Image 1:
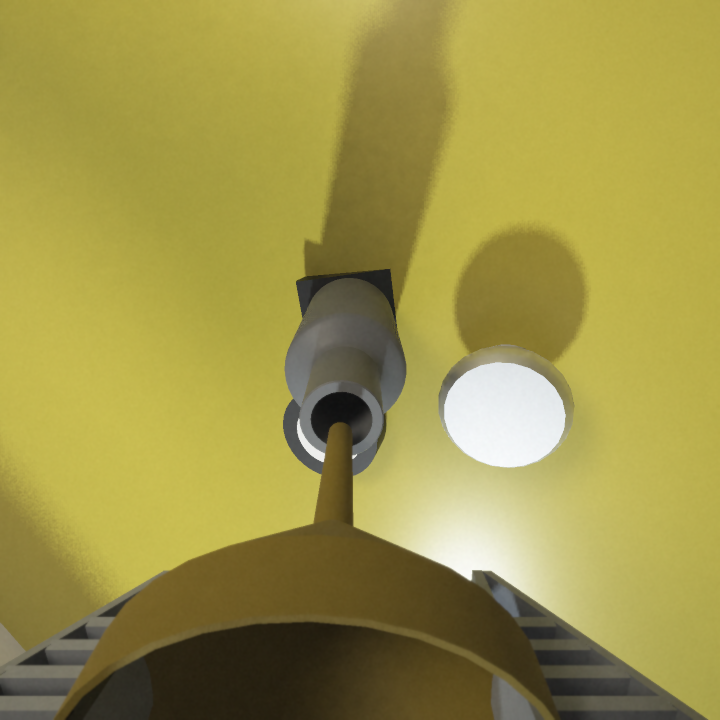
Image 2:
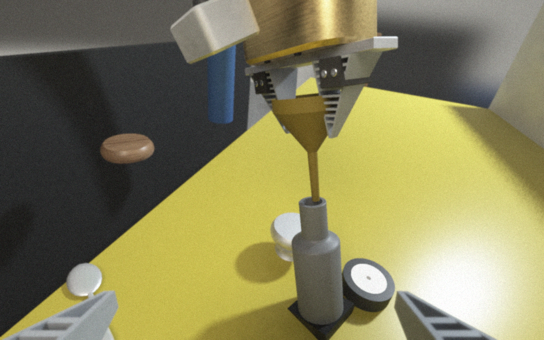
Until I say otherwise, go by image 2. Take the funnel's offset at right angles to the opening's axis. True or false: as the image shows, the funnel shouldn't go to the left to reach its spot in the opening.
False

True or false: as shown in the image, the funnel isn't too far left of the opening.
True

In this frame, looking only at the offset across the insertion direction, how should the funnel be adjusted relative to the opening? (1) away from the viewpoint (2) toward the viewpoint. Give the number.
2

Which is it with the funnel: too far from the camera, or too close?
Too far from the camera, 2.3 mm.
